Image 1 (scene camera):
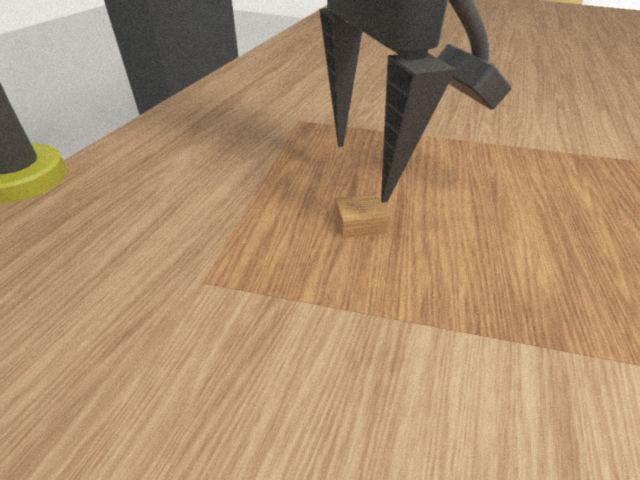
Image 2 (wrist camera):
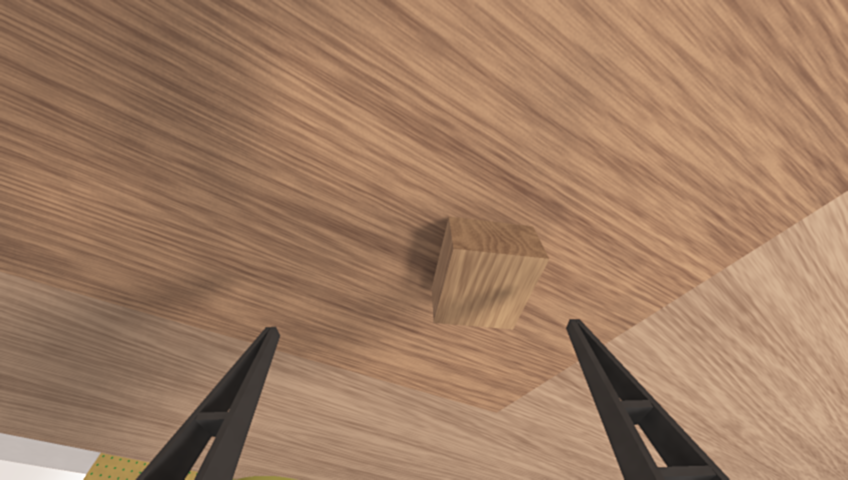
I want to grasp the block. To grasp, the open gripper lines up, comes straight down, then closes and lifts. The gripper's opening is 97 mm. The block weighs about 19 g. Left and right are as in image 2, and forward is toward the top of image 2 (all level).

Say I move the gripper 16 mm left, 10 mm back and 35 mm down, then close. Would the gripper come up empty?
Yes
